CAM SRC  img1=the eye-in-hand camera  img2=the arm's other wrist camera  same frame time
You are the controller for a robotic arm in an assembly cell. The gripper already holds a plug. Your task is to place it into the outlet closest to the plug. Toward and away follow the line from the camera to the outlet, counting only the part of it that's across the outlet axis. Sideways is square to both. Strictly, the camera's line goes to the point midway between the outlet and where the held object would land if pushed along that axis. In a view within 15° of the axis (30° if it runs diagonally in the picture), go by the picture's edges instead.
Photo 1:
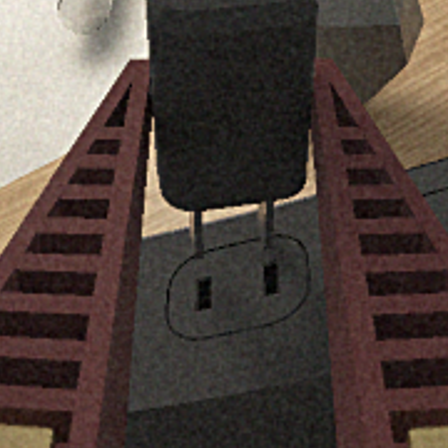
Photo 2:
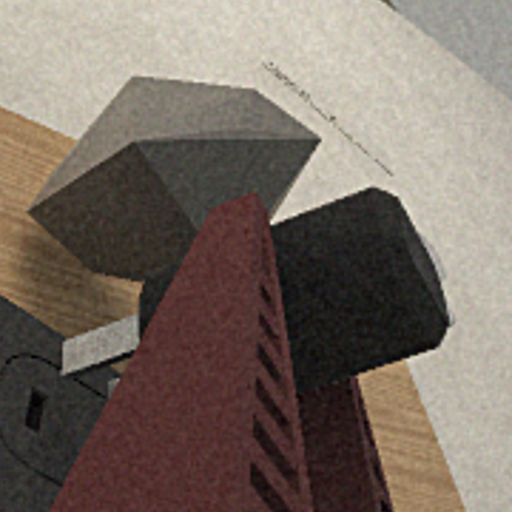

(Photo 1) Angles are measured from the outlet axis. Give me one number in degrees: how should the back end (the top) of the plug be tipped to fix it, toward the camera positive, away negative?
-8°

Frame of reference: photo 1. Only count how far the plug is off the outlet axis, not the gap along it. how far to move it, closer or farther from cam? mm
closer, 8 mm

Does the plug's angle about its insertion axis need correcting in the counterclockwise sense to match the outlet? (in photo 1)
No.

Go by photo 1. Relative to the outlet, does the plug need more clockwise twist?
Yes.

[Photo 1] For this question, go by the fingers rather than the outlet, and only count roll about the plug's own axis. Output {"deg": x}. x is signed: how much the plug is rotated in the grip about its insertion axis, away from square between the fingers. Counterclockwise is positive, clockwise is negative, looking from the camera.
{"deg": 11}

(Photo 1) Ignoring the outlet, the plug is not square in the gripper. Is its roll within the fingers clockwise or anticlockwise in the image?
Anticlockwise

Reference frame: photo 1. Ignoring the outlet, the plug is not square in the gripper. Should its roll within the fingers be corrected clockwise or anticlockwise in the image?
Clockwise

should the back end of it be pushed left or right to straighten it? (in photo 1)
left

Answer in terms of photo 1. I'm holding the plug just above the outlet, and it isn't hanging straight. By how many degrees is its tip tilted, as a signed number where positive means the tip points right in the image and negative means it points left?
-18°

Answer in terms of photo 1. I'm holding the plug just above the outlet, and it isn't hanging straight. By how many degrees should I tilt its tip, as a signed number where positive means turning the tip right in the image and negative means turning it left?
18°
